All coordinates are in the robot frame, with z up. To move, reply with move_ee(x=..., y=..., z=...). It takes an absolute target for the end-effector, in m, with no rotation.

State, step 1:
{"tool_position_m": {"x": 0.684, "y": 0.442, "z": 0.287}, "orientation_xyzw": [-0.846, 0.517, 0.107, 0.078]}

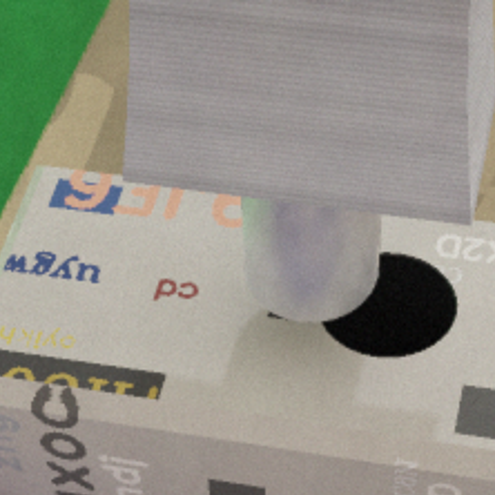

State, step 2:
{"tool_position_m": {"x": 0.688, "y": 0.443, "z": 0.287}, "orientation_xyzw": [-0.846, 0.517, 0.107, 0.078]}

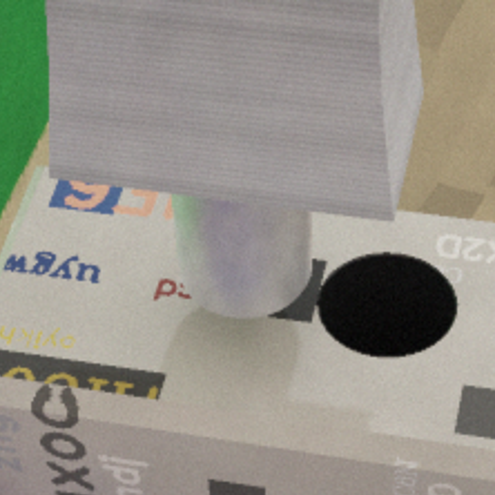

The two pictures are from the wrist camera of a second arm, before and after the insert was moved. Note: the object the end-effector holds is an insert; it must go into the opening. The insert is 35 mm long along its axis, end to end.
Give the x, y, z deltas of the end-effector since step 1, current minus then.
{"x": 0.004, "y": 0.001, "z": 0.000}
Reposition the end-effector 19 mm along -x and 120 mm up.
move_ee(x=0.669, y=0.443, z=0.407)
